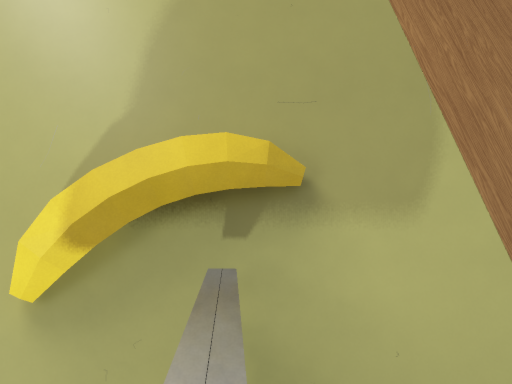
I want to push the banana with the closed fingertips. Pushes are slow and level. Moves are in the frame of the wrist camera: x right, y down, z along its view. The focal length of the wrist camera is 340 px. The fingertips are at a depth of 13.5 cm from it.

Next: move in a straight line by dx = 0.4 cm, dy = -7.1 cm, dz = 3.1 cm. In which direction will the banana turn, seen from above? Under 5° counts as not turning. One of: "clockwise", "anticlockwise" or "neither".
anticlockwise
